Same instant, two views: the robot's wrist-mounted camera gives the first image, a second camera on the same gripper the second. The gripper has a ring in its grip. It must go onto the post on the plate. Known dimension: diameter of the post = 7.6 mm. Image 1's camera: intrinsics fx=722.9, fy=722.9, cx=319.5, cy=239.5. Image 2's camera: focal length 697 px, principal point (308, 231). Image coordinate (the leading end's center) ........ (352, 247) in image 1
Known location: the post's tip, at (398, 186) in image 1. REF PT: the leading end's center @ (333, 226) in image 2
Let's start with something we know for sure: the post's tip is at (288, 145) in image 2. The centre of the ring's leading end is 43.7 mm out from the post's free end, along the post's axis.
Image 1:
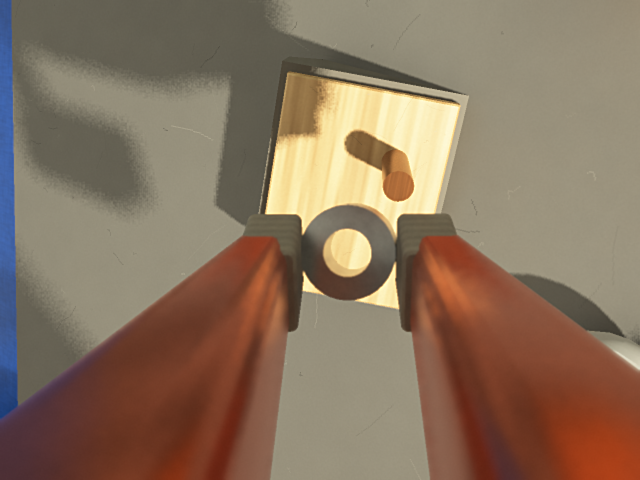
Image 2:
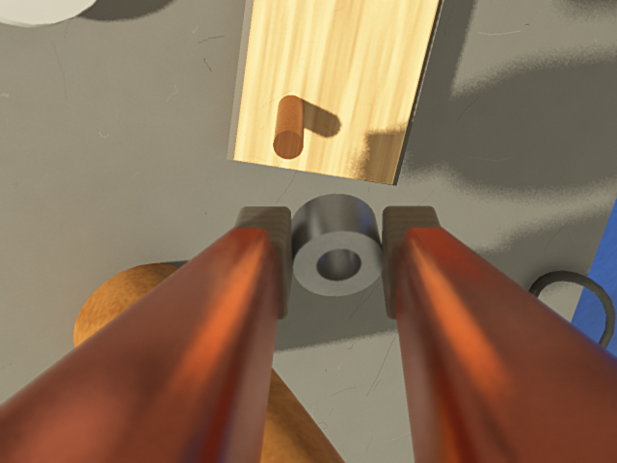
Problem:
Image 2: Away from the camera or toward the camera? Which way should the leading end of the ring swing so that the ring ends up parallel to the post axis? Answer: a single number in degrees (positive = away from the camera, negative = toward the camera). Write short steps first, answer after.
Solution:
If it were straight, the ring would be seen about 29° from end-on
It's seen about 42° from end-on
Its back end leans 42 - 29 = 13° away from the camera, so its leading end points toward the camera
Final answer: 13
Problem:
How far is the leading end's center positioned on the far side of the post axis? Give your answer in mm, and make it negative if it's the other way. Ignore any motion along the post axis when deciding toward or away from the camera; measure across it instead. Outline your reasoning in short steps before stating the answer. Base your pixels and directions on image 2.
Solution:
Image 2: leading end at (333, 226), post at (288, 145)
Image 1: leading end at (352, 247), post at (398, 186)
Let g be the gap along the axis, d the offset away from image 2's camera, and s the offset to the right in image 2
s ≈ 9.9 mm
In image 2 it looks 14.6 mm out along the axis: 0.38 g + 0.92 d - 0.07 s = 14.6
In image 1 it looks 9.9 mm out along the axis: 0.24 g - 0.95 d - 0.18 s = 9.9
Solving: g = 43.4 mm, d = -1.3 mm
Final answer: -1.3
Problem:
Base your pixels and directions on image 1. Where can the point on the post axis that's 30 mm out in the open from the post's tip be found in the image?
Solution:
(403, 221)
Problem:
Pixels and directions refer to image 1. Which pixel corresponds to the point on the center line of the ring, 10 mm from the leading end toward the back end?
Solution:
(347, 252)
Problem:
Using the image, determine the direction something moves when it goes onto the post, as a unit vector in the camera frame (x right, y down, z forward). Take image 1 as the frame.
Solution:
[0.07, -0.31, 0.95]
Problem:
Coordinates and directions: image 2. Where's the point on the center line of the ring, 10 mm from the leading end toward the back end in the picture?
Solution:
(338, 262)
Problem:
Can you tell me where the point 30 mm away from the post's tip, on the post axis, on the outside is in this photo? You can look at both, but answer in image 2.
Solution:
(284, 199)
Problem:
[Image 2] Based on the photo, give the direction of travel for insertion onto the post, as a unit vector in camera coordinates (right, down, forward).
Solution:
[0.00, -0.49, 0.87]
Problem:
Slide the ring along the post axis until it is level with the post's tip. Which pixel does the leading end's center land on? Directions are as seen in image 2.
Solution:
(328, 140)
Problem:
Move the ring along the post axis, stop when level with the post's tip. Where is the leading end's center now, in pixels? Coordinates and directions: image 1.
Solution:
(357, 190)
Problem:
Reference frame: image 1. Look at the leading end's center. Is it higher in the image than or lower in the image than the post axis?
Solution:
lower
